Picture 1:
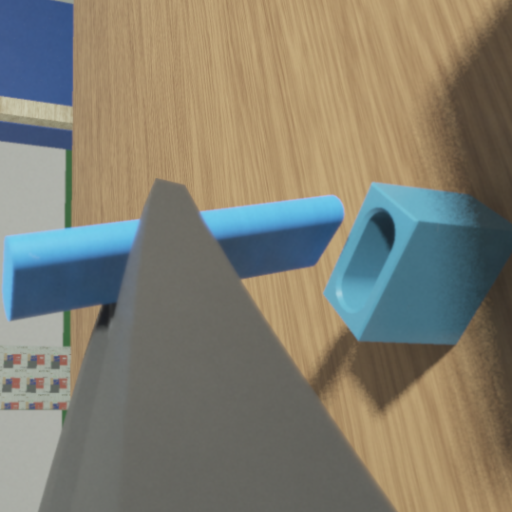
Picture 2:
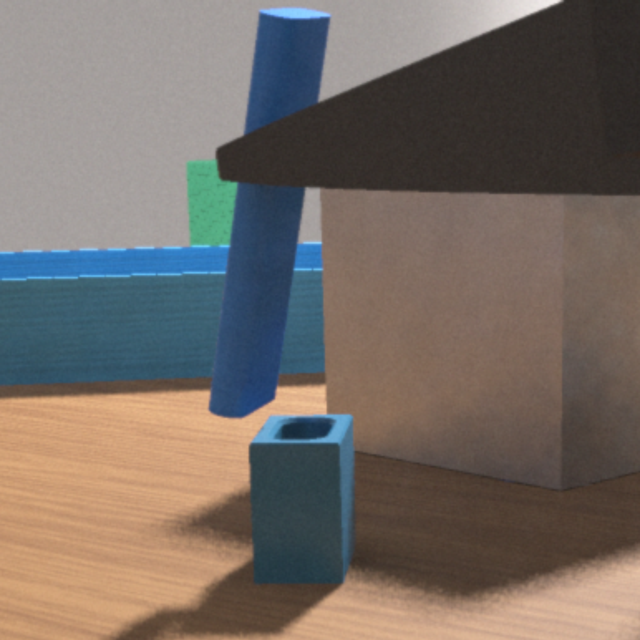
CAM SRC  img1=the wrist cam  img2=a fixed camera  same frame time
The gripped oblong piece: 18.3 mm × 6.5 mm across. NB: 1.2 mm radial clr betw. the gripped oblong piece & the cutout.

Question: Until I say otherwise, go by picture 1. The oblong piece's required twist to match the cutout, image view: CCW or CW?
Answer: CCW

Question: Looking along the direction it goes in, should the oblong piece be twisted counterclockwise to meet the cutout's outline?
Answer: Yes.

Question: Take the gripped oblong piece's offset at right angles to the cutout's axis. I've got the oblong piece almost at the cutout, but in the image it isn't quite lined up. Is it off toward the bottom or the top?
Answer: top

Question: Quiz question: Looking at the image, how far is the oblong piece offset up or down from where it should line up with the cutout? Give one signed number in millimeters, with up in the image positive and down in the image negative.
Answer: +5.0 mm

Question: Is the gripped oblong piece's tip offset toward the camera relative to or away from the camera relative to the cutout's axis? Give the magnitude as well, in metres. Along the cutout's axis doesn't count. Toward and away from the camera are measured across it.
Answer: away, 0.0088 m

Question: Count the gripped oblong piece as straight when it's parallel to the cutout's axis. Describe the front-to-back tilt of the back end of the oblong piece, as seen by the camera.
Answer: Leaning toward the camera

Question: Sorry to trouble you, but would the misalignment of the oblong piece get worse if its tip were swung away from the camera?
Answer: Yes
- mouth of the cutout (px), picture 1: [363, 261]
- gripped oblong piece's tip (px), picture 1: [320, 232]
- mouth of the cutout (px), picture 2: [302, 428]
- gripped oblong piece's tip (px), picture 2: [242, 403]
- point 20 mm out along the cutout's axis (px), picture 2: [298, 309]
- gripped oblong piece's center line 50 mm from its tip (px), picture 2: [283, 102]
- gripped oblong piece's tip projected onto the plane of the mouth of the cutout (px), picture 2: [243, 428]
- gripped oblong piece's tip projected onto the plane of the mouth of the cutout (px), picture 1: [338, 233]

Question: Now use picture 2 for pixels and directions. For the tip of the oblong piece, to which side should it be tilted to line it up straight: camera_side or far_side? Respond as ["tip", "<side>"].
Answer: ["tip", "camera_side"]

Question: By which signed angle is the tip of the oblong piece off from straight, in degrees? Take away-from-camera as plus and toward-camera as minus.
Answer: +9°
